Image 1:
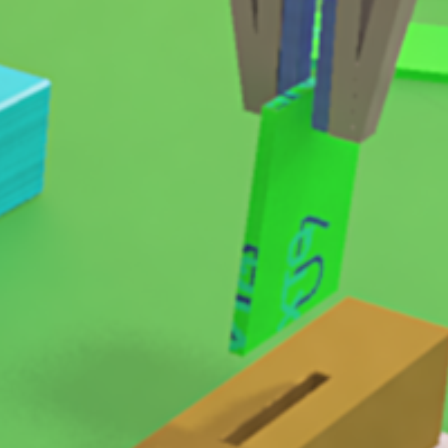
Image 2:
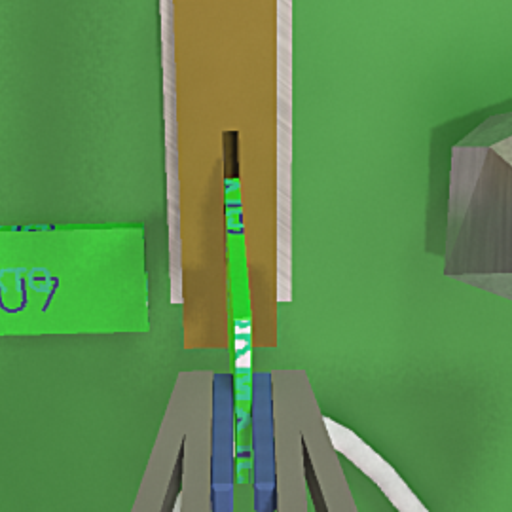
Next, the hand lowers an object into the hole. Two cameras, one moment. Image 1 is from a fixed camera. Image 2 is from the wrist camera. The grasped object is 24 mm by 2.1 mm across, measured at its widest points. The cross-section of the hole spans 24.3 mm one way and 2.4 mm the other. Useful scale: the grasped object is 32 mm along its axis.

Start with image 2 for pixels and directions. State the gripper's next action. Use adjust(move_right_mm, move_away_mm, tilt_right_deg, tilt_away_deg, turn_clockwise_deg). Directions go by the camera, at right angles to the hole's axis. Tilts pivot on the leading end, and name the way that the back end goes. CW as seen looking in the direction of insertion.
adjust(-0.2, -1.0, -2, 0, 0)
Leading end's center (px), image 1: (284, 321)
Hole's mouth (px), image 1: (276, 407)
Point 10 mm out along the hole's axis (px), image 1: (284, 334)
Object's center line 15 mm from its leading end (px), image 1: (300, 209)
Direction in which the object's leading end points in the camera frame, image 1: [-0.11, 0.91, 0.41]
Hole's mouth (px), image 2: (231, 200)
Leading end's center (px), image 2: (232, 249)
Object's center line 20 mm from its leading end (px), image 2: (239, 338)
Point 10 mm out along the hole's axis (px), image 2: (231, 235)
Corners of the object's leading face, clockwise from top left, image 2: (224, 178), (239, 177), (240, 317), (227, 318)
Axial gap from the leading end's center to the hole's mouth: 12.1 mm
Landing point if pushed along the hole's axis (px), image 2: (232, 205)
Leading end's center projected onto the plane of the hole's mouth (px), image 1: (274, 411)
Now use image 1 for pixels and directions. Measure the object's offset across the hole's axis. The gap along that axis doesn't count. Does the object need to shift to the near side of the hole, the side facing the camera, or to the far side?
far
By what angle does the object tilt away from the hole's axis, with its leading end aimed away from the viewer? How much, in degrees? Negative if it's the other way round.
1
